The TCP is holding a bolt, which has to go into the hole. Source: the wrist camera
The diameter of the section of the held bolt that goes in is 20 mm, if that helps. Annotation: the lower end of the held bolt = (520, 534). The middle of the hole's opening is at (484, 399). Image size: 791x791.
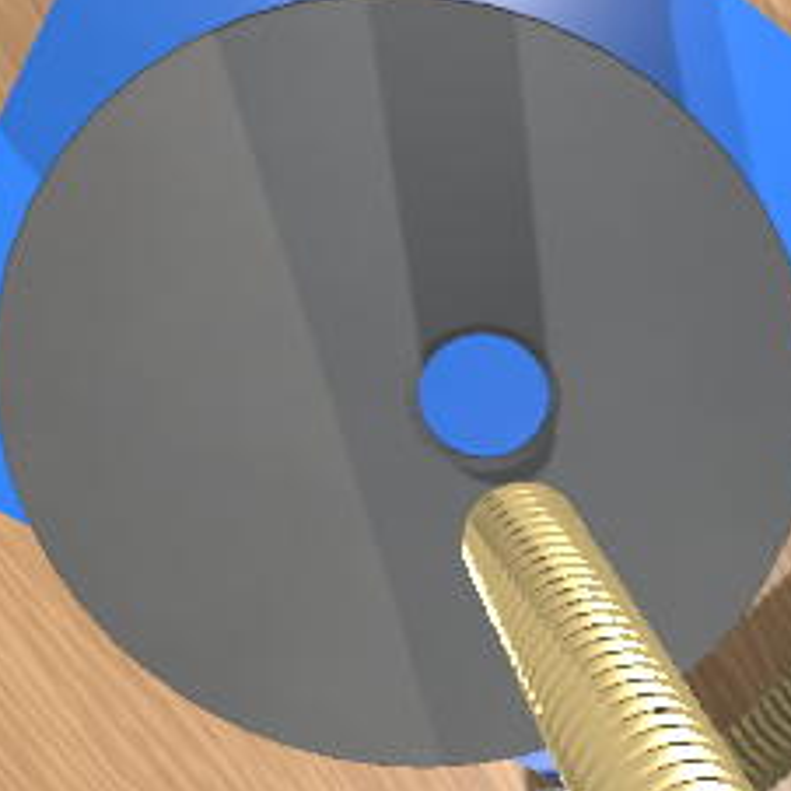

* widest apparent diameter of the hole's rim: 131 px
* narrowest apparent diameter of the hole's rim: 123 px
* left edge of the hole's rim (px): (419, 402)
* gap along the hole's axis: 13.3 mm
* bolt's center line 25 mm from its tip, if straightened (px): (526, 602)
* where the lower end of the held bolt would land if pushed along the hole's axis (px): (517, 503)
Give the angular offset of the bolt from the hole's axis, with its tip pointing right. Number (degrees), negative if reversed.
-10.4
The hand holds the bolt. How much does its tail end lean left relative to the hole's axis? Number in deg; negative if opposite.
-10.4
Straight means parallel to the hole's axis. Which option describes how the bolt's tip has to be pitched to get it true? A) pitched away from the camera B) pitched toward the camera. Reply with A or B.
A
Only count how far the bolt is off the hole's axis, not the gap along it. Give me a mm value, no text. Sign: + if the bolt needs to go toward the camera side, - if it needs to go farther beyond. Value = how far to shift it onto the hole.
18.7
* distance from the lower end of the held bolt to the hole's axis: 19.2 mm
